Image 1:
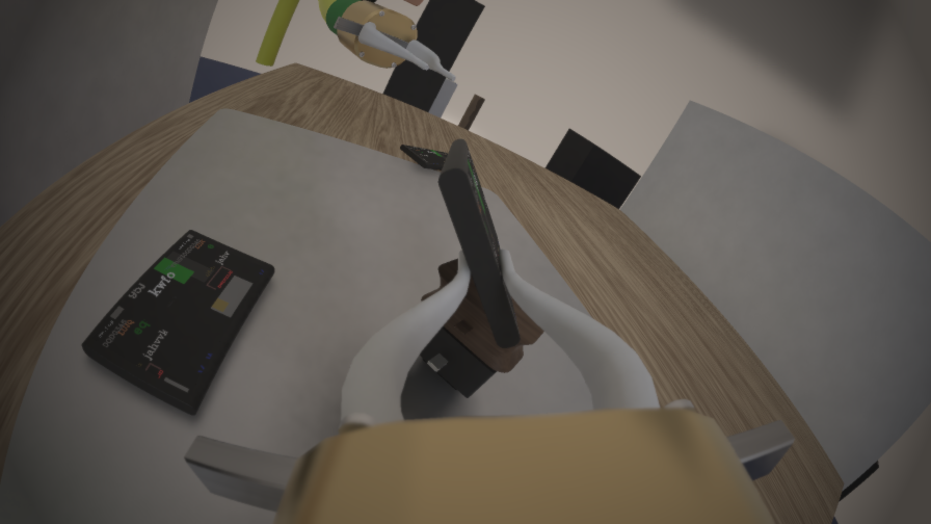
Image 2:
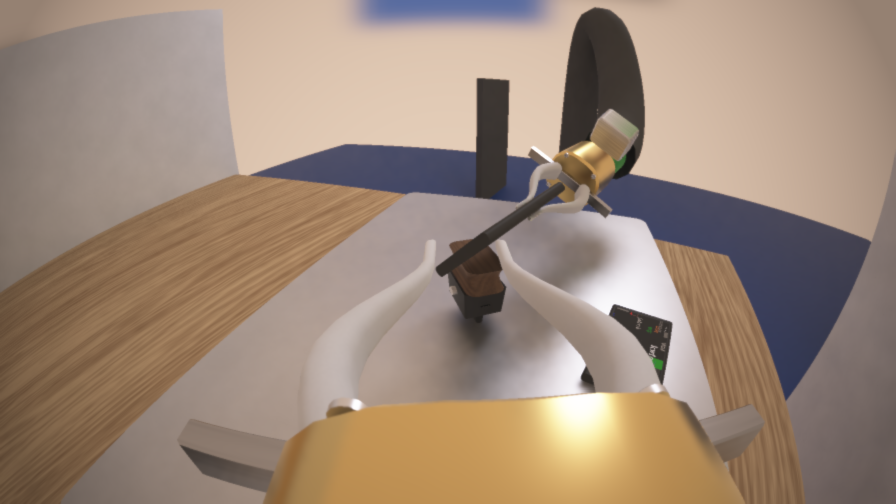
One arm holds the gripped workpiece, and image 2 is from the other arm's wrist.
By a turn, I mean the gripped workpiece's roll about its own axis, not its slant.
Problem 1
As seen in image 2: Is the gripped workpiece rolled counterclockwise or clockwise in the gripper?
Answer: clockwise
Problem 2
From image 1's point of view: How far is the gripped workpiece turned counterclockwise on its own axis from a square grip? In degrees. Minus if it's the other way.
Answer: 19
